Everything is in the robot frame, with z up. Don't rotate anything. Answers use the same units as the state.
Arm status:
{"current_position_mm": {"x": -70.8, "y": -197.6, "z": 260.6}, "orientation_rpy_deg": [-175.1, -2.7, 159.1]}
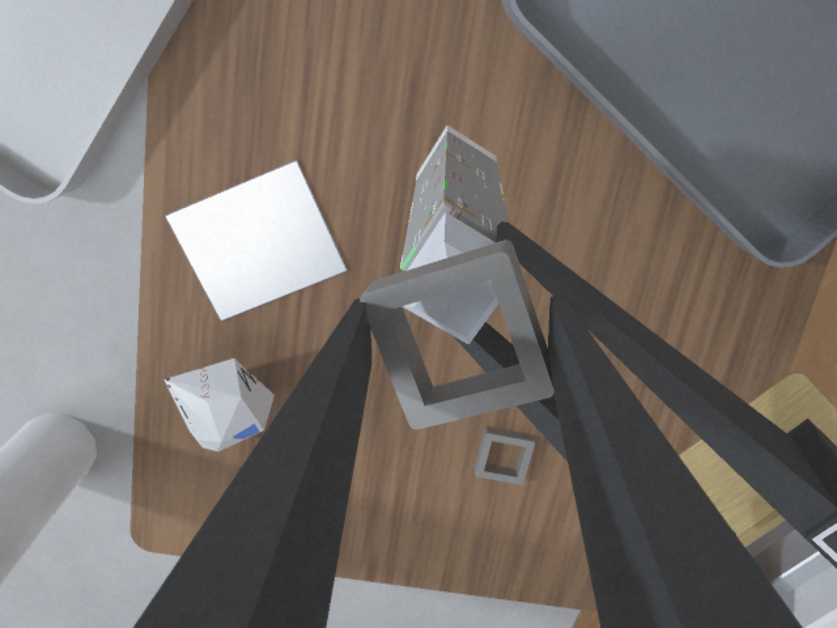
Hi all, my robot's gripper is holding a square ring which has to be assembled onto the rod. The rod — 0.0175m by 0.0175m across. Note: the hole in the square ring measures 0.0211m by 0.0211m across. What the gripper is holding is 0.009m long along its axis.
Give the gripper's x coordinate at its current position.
-70.8
